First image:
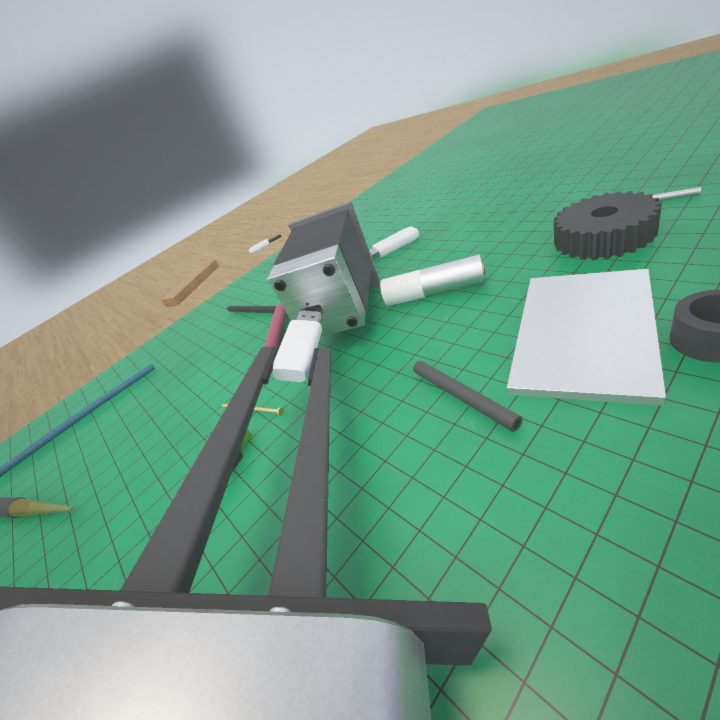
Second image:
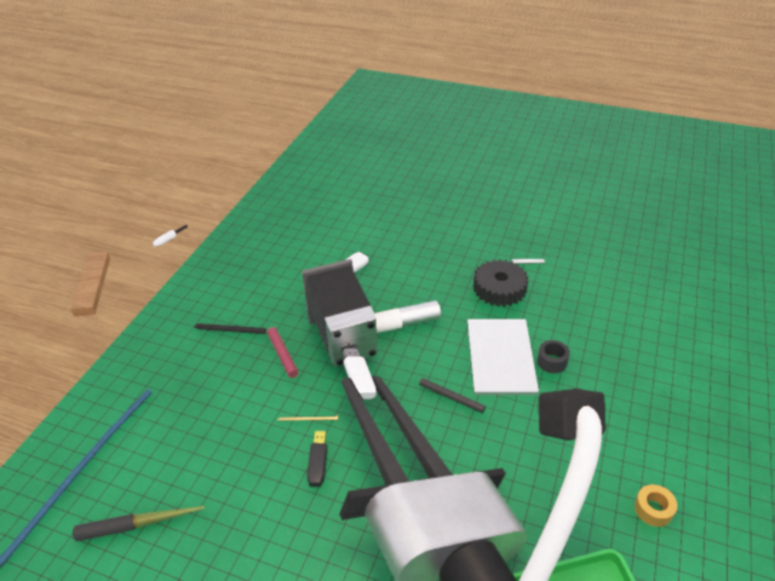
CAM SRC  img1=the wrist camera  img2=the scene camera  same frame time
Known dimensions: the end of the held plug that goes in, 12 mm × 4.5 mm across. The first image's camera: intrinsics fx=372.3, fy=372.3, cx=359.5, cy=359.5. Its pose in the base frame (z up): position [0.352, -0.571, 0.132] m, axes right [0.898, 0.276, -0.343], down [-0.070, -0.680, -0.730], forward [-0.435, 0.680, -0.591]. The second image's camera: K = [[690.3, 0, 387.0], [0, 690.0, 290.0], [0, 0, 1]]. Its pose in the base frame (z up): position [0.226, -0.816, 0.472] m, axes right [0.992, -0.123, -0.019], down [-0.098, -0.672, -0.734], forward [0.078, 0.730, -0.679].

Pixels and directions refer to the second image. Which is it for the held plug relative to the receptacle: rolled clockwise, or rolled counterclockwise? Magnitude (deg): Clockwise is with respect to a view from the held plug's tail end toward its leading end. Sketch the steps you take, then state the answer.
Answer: Across its leading end, its midline runs from x=343, y=350 to x=356, y=350
Matched to the receptacle, that would run from x=343, y=352 to x=356, y=348
So it's rolled about 22° clockwise
=> clockwise, 22°
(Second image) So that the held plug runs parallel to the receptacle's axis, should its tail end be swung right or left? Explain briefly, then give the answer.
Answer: Leading end at x=350, y=350
50 mm back along its center line: x=366, y=394
If it were straight, that would be at x=368, y=393
The difference has a component of 2.6 px left
At about 1.25 px/mm, that's 2.6 / 1.25 = 2.1 mm
Its tail end leans asin(2.1 / 50) = 2° that way, so its leading end points right
=> right
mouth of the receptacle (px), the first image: x=311, y=311
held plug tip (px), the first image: x=310, y=314
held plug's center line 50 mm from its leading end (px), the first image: x=289, y=374
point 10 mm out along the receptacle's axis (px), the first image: x=308, y=321
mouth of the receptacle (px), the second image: x=348, y=348
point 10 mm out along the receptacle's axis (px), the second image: x=352, y=356
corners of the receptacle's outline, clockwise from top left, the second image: x=341, y=347, x=355, y=344, x=355, y=348, x=342, y=351
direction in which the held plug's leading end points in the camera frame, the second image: [-0.30, -0.65, 0.70]
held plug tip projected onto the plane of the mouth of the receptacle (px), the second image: x=348, y=348
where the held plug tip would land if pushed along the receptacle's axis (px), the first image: x=311, y=311
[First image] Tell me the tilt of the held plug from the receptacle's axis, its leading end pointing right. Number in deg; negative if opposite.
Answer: 1
